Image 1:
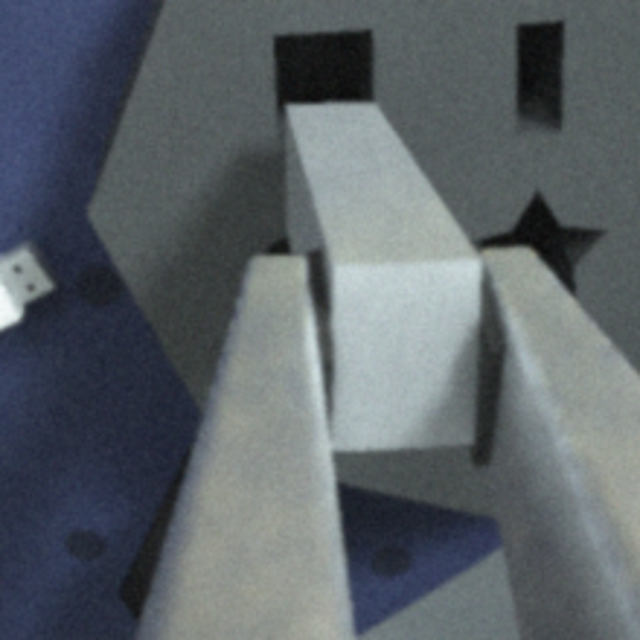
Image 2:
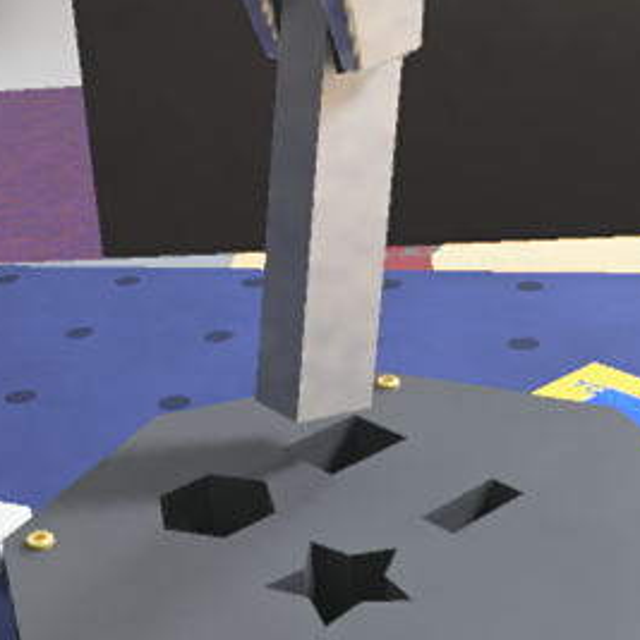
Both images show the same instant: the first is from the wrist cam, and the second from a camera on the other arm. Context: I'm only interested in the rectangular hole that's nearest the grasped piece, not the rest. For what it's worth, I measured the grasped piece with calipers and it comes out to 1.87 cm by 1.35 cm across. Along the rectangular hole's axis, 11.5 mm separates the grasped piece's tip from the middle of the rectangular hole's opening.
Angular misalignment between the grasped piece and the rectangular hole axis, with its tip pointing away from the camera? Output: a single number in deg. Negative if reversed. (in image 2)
-6
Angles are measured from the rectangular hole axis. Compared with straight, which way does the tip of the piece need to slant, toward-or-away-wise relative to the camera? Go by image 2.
Away from the camera
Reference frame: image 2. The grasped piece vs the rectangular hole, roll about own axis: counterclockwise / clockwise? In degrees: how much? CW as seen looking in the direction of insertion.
clockwise, 2 degrees
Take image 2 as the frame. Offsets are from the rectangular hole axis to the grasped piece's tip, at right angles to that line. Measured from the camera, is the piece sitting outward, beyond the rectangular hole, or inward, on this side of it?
Inward
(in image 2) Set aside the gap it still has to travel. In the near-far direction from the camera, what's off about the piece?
It's too near the camera.
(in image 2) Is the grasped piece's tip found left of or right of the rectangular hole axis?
left
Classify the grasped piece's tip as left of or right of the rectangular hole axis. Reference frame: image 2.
left
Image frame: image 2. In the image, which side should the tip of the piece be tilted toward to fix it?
Right
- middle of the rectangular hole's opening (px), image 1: (325, 94)
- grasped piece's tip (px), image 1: (330, 163)
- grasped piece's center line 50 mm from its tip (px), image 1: (366, 258)
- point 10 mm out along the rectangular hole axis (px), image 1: (330, 116)
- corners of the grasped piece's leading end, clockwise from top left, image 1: (285, 104), (374, 102), (373, 221), (285, 223)
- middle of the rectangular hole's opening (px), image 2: (343, 443)
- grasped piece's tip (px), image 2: (313, 403)
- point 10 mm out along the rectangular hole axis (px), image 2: (341, 399)
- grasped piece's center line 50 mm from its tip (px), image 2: (332, 155)
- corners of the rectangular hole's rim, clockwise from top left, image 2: (280, 449), (354, 414), (407, 437), (331, 475)
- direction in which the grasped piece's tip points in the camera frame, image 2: [-0.06, 0.98, 0.20]
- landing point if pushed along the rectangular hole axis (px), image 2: (316, 455)
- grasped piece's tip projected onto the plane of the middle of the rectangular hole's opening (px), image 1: (324, 136)
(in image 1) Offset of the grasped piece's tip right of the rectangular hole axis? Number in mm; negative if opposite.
-1.5
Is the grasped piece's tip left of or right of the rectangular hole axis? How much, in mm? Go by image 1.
left, 1.5 mm
